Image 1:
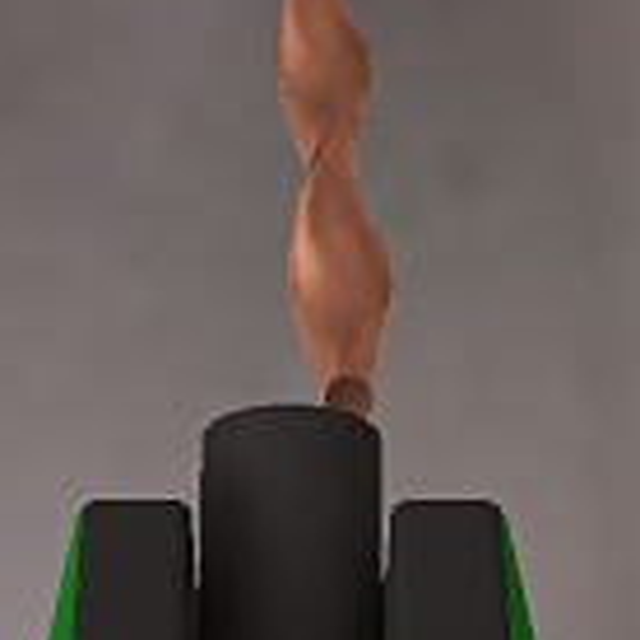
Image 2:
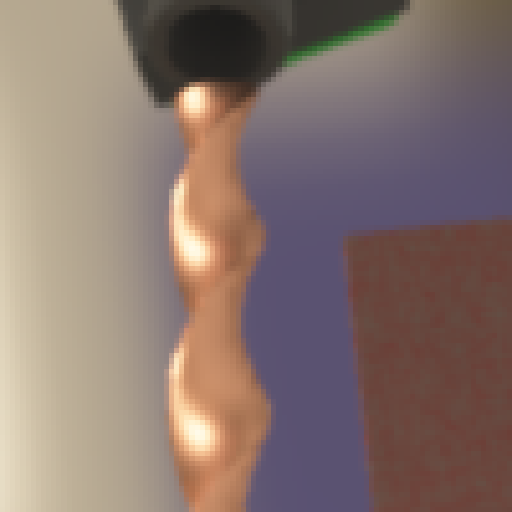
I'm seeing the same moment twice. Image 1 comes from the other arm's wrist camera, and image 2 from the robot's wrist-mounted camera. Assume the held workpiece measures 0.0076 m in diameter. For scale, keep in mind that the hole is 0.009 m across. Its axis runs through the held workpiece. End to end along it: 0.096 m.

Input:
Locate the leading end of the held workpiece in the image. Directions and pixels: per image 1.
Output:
(349, 399)

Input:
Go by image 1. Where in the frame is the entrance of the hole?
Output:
(291, 433)

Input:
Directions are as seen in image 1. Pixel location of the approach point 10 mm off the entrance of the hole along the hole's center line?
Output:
(291, 300)

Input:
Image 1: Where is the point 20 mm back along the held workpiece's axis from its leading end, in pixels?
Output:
(331, 157)

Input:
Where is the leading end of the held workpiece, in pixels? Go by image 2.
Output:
(217, 97)

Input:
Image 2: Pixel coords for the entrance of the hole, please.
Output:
(216, 45)

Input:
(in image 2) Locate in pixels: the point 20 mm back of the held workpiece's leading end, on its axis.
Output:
(218, 254)

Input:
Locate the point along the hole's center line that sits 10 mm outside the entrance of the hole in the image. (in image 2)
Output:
(208, 125)

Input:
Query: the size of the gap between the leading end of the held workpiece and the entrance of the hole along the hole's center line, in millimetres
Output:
2.1

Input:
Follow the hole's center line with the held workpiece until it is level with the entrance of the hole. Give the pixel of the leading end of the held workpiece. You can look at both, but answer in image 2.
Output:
(219, 81)

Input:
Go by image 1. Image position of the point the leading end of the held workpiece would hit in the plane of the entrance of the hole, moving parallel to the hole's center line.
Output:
(349, 428)

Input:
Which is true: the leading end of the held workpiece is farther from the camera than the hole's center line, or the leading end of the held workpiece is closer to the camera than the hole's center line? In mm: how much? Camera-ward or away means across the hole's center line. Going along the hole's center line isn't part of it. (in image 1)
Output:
0.9 mm closer

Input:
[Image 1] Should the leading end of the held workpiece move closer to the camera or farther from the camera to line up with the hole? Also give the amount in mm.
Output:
0.9 mm farther

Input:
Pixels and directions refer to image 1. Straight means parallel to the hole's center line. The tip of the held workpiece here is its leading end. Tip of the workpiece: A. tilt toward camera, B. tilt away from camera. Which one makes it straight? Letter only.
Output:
B

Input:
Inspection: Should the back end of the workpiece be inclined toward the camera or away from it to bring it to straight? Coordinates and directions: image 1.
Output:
The back end should be inclined 5° toward the camera.

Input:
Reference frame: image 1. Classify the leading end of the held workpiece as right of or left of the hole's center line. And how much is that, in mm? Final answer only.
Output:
4.0 mm right

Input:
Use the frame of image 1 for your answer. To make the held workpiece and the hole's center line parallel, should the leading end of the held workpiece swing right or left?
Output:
Left

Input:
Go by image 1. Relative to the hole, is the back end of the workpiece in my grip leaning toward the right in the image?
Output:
No

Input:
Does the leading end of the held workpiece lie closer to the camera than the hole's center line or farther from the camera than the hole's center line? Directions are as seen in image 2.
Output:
Farther

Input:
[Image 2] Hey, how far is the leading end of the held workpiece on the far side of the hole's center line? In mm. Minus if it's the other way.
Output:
4.1

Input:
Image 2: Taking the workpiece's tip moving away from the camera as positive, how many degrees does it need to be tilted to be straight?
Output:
-5°

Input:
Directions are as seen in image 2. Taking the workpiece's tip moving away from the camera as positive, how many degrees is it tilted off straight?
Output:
5°
